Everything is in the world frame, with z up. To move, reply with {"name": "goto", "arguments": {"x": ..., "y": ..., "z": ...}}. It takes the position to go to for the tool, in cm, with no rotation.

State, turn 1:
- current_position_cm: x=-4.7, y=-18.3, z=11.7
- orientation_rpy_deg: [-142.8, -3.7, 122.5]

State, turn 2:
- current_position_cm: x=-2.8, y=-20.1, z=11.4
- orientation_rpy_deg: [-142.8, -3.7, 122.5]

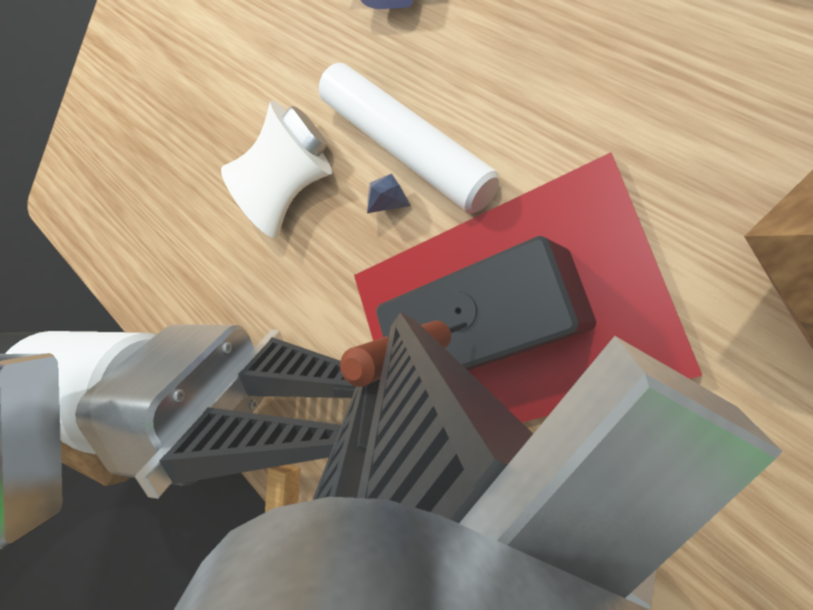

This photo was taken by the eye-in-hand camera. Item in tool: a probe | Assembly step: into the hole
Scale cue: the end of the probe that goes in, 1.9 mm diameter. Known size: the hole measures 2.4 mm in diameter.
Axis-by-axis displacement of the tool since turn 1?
x=1.9, y=-1.8, z=-0.3
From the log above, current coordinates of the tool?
x=-2.8, y=-20.1, z=11.4
